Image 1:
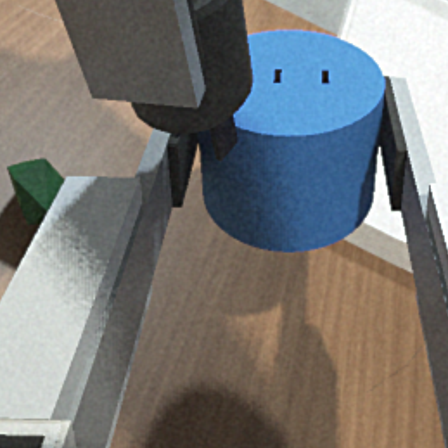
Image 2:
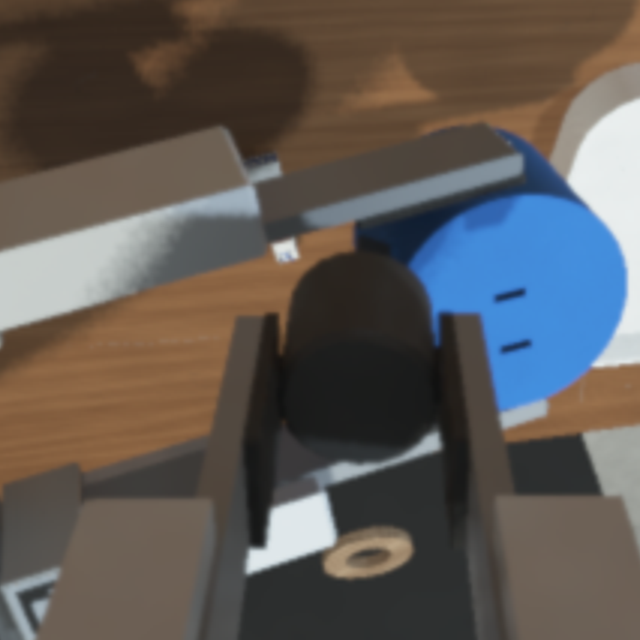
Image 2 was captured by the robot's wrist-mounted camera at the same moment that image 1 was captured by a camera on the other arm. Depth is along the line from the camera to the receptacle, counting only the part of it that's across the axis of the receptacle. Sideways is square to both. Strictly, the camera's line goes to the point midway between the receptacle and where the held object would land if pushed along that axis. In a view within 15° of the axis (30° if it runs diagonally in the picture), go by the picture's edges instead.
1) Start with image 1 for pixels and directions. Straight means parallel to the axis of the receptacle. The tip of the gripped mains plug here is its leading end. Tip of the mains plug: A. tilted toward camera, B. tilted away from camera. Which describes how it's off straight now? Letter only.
B
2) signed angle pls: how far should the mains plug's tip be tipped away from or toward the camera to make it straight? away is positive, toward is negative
-12°
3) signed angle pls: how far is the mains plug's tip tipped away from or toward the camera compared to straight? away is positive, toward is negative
+12°
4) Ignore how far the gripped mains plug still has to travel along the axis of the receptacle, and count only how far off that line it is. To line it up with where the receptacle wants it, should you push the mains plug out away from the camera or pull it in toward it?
Push out
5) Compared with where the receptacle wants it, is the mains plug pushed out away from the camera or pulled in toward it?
Pulled in
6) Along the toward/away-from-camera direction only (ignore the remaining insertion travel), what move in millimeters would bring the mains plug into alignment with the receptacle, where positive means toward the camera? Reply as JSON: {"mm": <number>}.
{"mm": -27.1}
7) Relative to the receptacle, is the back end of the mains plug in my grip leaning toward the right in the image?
No
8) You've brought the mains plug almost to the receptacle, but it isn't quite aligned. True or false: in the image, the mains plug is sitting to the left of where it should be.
True
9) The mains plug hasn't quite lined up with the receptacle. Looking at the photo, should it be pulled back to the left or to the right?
It should be pulled back to the right.
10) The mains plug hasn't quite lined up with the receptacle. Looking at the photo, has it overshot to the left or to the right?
It has overshot to the left.
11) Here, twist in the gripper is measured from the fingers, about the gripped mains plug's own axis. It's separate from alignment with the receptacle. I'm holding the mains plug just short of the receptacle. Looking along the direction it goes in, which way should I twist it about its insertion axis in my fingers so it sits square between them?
Counterclockwise
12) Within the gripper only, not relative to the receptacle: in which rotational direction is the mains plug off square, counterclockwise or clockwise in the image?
Clockwise
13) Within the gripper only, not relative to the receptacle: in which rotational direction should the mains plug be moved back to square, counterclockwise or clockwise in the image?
Counterclockwise
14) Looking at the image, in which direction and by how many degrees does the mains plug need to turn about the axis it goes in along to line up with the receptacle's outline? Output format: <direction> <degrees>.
counterclockwise 32
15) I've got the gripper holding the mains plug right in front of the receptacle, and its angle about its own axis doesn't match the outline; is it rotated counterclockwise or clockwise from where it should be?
It's rotated 32° clockwise from where it should be.
